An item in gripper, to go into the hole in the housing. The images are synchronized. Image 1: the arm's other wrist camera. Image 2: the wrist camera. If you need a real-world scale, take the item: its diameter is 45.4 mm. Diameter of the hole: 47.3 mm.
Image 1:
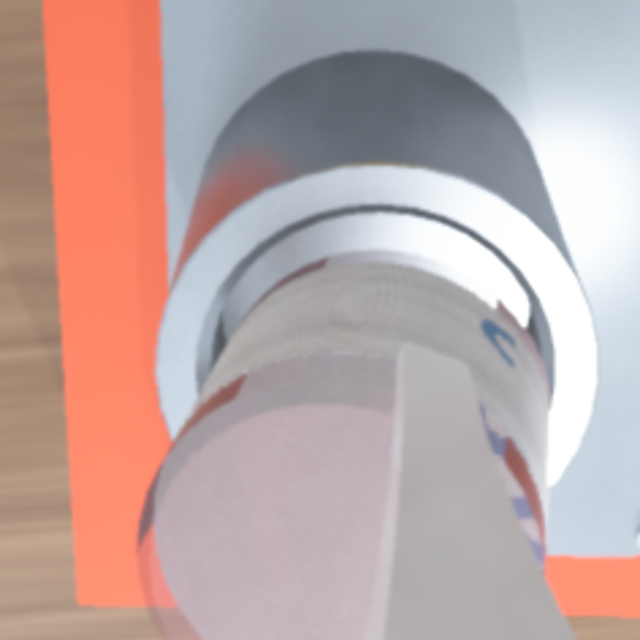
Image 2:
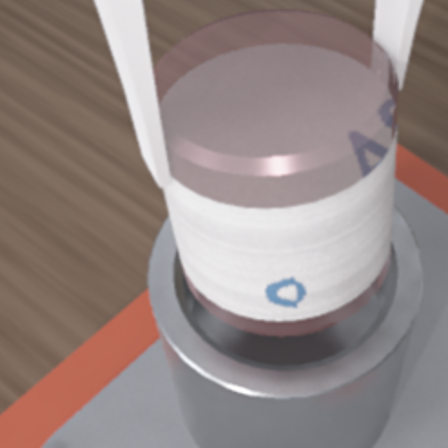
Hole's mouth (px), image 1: [376, 376]
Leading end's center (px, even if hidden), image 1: [384, 403]
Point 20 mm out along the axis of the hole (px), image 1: [378, 441]
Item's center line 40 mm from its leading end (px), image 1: [346, 538]
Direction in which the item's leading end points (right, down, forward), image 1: [0.14, -0.36, 0.92]
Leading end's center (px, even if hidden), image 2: [286, 252]
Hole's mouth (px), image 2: [285, 264]
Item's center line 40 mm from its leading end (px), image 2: [273, 117]
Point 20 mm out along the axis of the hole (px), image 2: [285, 215]
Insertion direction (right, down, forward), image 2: [0.00, 0.61, 0.79]
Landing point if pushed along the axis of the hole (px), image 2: [286, 269]
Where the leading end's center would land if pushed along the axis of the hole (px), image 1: [383, 381]
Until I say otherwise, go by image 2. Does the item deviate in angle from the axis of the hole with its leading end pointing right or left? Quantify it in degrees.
Right, 3.3 deg
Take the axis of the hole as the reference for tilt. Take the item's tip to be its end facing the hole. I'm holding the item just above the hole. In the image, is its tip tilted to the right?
Yes
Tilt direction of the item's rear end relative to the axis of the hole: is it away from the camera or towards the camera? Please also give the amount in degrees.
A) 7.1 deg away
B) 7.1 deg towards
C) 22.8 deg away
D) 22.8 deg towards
A
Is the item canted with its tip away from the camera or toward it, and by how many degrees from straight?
Tip toward the camera, 7.1°
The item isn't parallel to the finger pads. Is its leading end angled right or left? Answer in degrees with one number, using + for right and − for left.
-0.3
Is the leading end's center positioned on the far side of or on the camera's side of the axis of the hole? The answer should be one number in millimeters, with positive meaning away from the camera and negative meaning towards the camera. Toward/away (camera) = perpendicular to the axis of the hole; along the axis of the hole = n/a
-1.2
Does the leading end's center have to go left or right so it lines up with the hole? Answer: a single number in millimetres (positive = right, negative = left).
-0.3
